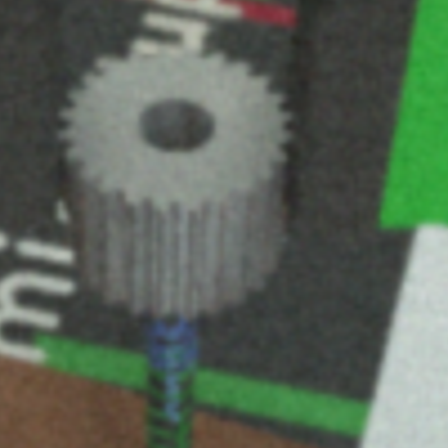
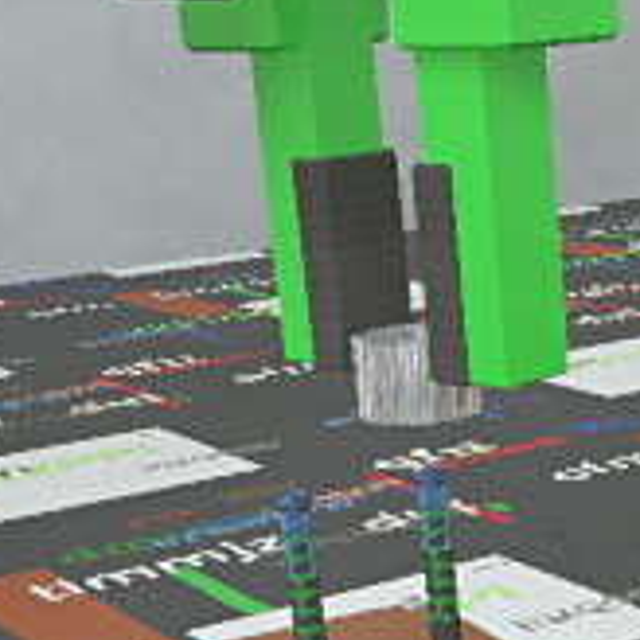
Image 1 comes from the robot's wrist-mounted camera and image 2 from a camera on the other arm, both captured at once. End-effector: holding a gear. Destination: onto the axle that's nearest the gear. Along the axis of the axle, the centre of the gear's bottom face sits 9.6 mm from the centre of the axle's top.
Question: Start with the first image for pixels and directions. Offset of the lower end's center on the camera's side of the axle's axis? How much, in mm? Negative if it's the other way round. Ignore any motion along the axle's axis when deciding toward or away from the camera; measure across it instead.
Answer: 0.6
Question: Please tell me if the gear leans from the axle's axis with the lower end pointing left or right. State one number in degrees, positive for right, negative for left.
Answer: 0
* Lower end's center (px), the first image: (174, 238)
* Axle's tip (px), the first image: (172, 307)
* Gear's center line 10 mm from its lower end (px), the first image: (175, 153)
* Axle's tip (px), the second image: (429, 467)
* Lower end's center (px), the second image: (422, 411)
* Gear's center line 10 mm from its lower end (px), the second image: (416, 351)
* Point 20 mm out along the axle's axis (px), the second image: (418, 348)
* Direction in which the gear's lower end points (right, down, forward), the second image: [0.05, 0.94, 0.34]
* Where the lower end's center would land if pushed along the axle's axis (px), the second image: (427, 468)
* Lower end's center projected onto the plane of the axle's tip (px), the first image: (172, 311)
